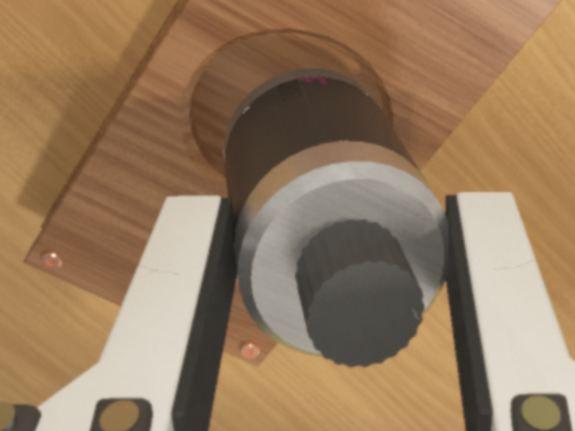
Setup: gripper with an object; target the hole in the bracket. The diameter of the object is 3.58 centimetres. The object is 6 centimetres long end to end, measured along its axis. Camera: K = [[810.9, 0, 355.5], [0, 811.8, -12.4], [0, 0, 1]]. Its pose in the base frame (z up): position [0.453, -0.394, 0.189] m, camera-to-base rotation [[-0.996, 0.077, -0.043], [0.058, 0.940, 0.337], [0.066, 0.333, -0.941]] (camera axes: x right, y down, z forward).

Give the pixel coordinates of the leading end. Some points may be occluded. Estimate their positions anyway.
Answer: [305, 143]
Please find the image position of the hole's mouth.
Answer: [286, 124]
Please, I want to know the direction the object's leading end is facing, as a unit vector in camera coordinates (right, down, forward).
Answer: [-0.21, -0.24, 0.95]
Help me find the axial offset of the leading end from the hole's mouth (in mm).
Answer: 7.2 mm
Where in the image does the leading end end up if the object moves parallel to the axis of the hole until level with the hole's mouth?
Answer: [306, 124]
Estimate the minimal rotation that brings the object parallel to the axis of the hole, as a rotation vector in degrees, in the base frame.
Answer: [-9, 12, 0]
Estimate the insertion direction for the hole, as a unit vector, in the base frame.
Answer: [-0.05, -0.07, -1.00]
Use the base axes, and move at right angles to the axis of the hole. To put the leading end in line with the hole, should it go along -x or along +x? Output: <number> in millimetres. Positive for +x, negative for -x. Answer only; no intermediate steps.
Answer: 4.6
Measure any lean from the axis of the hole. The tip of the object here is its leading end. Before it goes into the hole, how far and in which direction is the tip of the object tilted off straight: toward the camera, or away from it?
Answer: 11° away from the camera
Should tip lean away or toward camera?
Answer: toward
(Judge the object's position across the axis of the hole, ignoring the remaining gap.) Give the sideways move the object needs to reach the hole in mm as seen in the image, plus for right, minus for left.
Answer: -4.6 mm
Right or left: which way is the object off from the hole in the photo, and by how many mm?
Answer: Right, 4.6 mm
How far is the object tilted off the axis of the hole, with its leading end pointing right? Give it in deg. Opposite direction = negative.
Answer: -10
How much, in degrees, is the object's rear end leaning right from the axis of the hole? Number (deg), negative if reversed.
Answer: 10
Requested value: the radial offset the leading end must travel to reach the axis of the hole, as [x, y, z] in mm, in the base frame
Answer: [4.6, -0.4, -0.2]
